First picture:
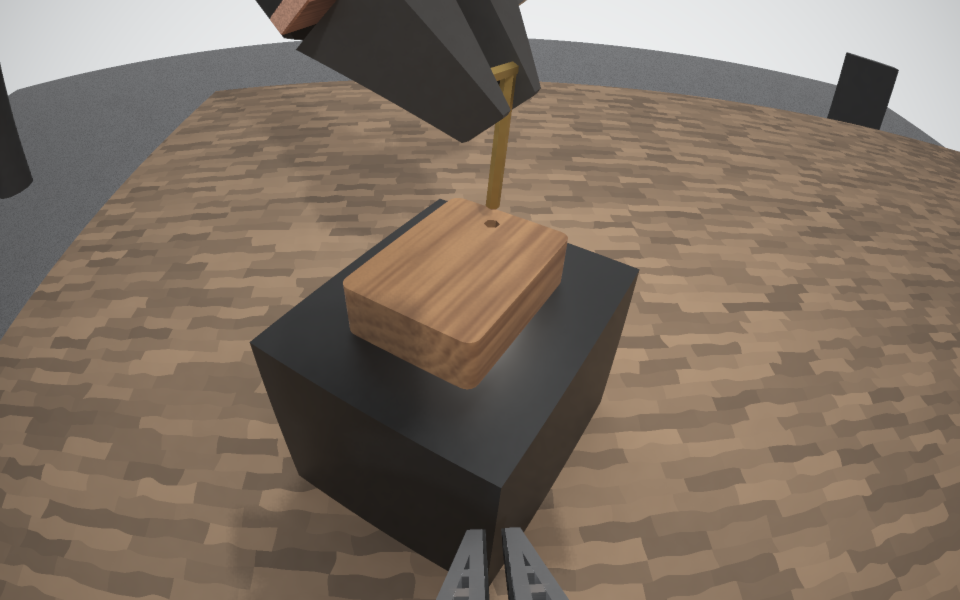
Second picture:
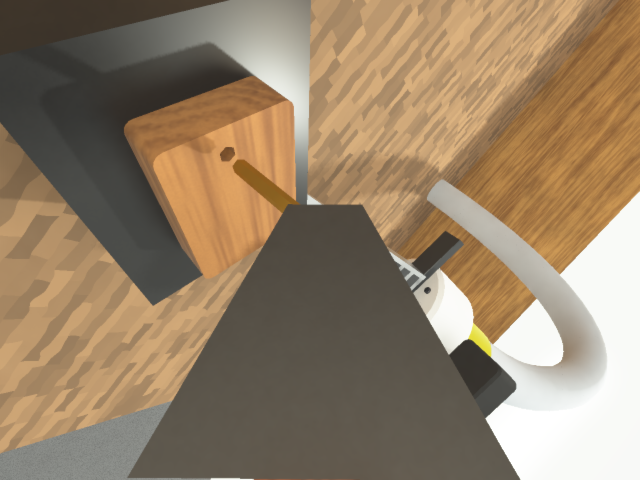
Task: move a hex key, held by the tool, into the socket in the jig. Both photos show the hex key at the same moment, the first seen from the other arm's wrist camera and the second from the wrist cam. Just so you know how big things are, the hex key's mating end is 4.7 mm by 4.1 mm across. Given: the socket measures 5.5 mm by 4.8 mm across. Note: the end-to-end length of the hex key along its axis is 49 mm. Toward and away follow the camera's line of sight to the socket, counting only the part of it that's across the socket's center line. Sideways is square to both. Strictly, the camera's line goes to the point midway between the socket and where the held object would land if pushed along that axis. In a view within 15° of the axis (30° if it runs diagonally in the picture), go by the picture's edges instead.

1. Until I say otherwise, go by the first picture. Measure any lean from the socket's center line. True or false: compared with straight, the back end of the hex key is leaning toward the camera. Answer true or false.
false

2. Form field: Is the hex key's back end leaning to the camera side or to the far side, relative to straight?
The back end leans 4° to the far side.

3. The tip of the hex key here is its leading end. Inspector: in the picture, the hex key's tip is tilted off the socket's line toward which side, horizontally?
Left

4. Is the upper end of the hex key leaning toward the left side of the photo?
No

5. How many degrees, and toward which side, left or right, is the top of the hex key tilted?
3 degrees, right
